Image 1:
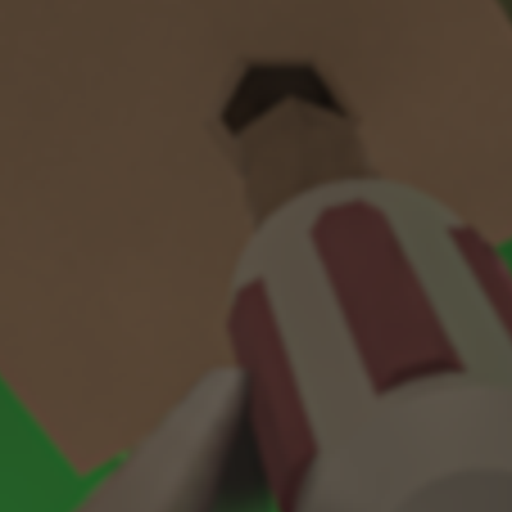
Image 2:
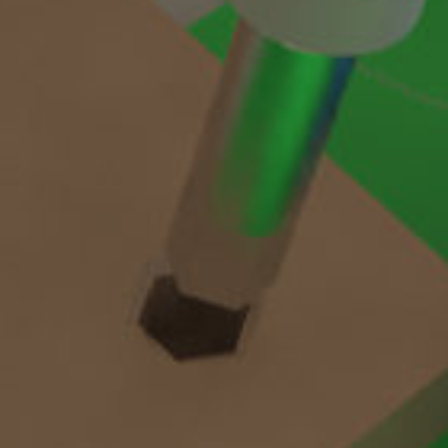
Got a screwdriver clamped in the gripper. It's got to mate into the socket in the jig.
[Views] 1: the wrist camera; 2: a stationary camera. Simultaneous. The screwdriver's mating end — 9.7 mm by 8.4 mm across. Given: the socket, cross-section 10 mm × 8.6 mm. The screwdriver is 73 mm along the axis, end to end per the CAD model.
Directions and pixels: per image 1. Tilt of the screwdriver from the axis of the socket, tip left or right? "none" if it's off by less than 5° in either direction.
Left
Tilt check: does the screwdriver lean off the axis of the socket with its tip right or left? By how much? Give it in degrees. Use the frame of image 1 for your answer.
Left, 8.5°
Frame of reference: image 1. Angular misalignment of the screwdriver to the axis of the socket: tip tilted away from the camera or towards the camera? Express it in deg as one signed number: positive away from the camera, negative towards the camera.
7.7
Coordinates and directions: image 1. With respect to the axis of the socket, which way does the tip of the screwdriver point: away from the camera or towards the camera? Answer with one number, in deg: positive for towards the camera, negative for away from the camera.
-7.7
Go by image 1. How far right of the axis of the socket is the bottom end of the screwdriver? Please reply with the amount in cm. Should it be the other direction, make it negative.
0.14
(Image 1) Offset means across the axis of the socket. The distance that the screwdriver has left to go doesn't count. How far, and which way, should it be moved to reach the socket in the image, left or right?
1.4 mm left
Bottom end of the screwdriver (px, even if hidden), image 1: [296, 154]
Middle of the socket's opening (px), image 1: [282, 120]
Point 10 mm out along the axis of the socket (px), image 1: [274, 169]
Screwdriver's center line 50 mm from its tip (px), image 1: [398, 390]
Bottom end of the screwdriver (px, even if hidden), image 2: [217, 270]
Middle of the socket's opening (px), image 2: [195, 307]
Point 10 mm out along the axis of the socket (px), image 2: [204, 242]
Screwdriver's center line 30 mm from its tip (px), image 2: [304, 18]
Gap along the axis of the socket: 0.61 cm
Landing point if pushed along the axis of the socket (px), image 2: [211, 309]
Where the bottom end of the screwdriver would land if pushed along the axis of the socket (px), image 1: [300, 125]
